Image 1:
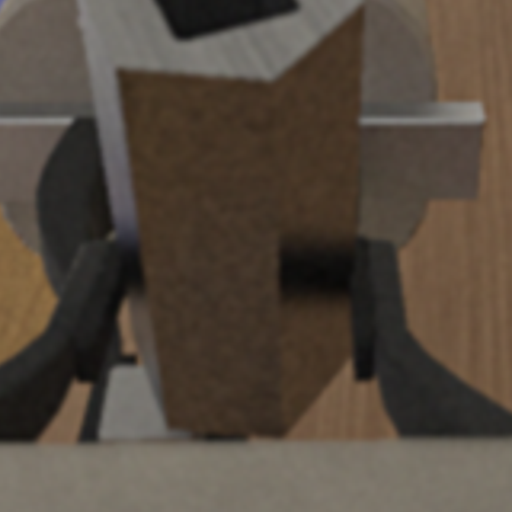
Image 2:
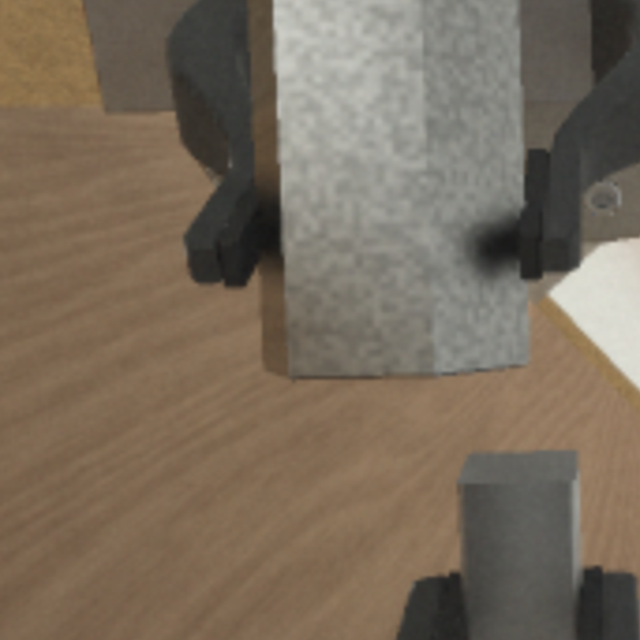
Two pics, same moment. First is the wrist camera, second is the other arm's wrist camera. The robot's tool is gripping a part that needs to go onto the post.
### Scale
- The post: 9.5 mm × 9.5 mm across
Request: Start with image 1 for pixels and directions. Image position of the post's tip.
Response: x=150, y=401

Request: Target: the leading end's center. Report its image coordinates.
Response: x=242, y=350

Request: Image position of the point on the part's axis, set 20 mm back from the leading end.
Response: x=233, y=220

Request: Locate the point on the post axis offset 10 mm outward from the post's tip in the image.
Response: x=143, y=334

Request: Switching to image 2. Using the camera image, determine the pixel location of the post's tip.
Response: x=520, y=466

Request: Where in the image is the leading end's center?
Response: x=395, y=369

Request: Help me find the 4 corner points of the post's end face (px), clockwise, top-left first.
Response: x=467, y=452, x=578, y=449, x=576, y=481, x=456, y=484

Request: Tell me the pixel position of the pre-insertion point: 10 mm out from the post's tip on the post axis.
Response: x=515, y=347

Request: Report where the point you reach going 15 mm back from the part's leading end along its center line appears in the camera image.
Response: x=388, y=186

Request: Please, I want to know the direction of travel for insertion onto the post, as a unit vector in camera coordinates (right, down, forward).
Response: [0.02, 0.98, 0.18]

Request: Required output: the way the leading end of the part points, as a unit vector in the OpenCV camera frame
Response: [0.03, 1.00, 0.05]

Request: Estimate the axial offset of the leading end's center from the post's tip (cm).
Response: 0.8

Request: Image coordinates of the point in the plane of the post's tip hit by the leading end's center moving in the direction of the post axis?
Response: x=400, y=467

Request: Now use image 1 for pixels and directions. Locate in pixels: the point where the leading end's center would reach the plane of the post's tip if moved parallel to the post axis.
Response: x=244, y=405

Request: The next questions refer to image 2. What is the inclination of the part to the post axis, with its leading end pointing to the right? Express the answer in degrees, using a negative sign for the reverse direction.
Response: -1

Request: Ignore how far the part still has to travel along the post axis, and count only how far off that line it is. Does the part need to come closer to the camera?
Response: Yes.

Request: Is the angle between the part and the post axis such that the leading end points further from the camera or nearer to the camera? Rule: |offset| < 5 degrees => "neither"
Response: nearer

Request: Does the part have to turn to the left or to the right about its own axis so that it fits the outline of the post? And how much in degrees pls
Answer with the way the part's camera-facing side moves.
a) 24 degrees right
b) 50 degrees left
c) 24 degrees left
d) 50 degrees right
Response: c

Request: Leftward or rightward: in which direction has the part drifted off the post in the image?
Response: Leftward
